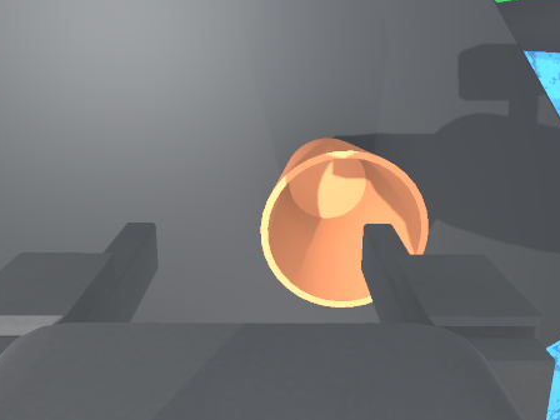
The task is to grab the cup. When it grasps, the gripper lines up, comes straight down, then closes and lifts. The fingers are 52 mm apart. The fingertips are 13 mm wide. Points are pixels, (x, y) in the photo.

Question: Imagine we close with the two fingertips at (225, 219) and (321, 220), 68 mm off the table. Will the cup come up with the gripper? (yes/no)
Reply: yes
